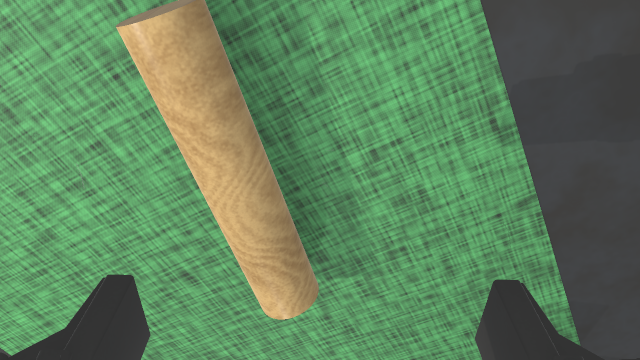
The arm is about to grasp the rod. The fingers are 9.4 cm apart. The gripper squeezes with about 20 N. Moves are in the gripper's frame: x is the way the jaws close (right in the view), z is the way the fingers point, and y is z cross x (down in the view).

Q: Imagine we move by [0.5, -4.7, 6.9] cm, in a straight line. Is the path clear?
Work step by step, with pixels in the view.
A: Path of the gripper's tip: [313, 308] to [332, 62]
Height above the table: 9.4 cm to 2.5 cm
After 7.5 cm, a finger hits the rod at [176, 86].
Answer: No

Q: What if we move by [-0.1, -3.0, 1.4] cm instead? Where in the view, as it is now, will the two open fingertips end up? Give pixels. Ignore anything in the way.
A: [135, 187] and [486, 192]

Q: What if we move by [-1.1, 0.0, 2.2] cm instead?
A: [133, 252] and [428, 256]

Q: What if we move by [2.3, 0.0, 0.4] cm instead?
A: [228, 295] and [556, 299]
